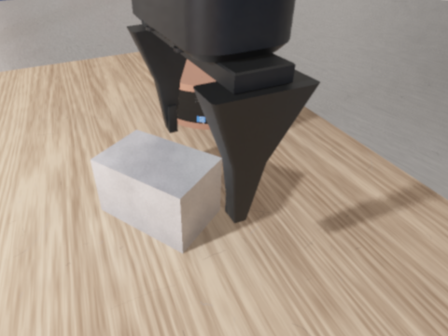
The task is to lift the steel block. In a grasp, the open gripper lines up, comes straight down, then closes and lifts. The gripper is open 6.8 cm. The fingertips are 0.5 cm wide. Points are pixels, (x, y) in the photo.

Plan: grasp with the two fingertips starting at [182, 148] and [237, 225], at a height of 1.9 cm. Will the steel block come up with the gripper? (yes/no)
no
